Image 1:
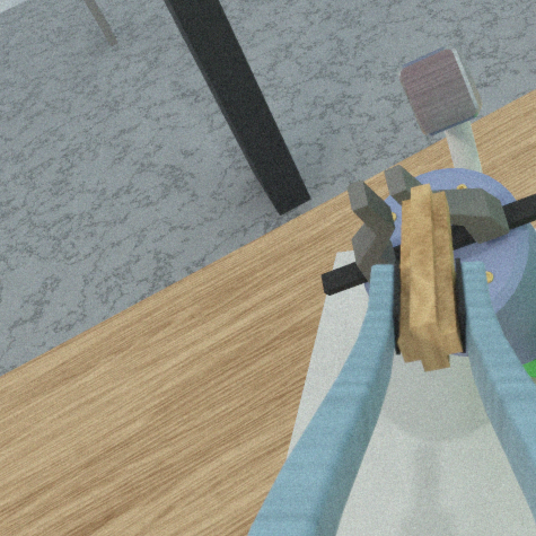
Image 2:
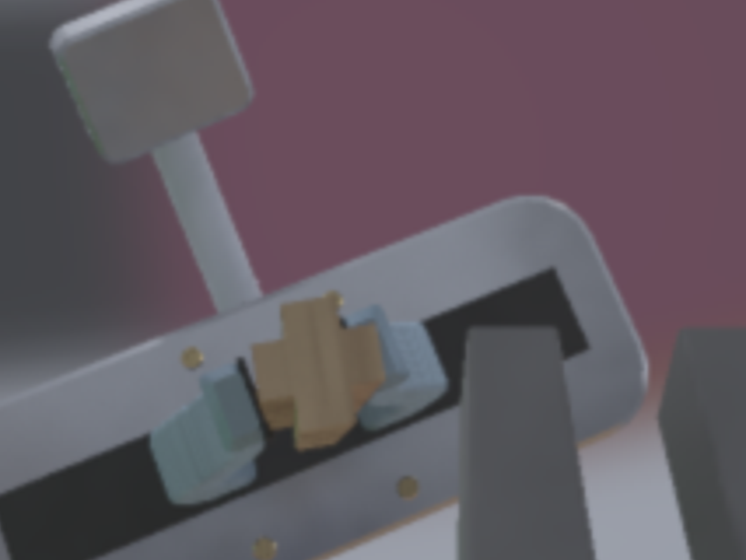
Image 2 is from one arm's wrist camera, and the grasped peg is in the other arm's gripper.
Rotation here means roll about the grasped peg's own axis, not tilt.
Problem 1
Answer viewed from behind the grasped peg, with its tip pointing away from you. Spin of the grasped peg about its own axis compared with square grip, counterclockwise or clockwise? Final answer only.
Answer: Counterclockwise
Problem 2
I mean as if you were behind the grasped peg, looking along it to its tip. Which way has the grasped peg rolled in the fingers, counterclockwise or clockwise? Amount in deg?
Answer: 13 deg counterclockwise
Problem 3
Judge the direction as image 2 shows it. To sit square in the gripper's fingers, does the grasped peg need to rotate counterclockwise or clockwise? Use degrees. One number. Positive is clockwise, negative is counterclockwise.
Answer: -13
